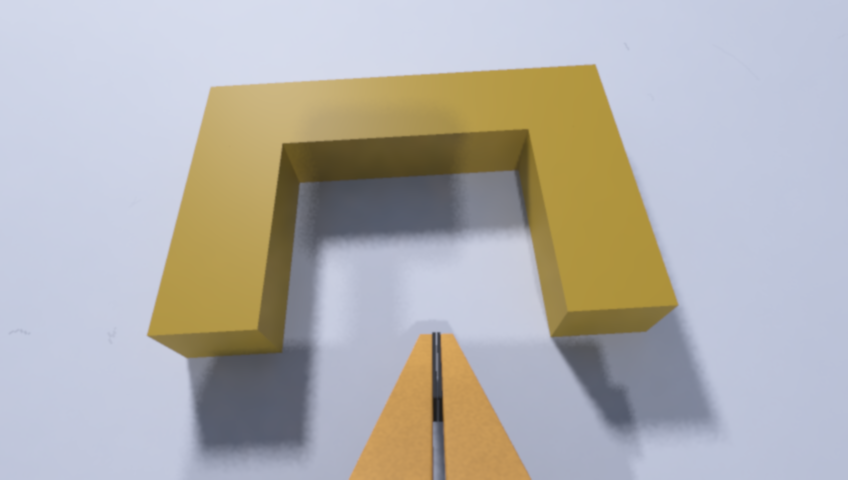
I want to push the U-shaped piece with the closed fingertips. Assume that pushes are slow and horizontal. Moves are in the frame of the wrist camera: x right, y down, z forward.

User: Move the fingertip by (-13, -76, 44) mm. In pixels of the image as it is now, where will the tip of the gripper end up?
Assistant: (392, 84)

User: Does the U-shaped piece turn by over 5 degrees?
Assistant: No

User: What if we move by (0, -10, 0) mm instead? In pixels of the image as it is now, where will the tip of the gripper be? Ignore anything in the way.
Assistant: (436, 299)

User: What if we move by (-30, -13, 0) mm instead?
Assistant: (311, 289)
